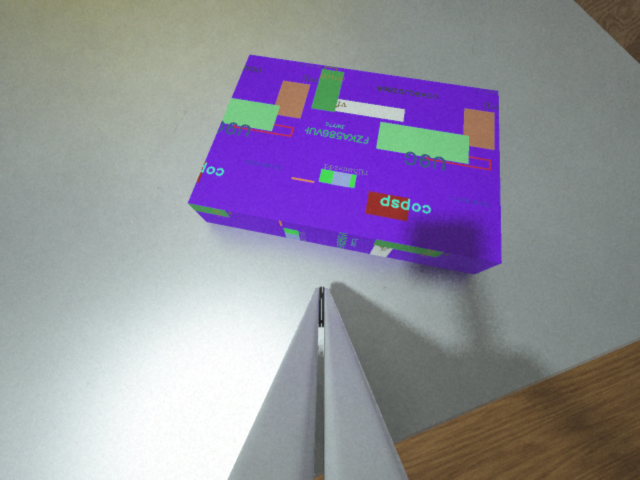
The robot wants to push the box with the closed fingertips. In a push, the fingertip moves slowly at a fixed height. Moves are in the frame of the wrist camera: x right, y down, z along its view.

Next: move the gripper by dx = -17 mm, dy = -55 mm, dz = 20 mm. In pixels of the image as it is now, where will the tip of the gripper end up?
(293, 194)

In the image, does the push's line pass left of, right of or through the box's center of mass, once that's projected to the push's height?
Left of it

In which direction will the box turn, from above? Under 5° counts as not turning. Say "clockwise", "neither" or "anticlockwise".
clockwise
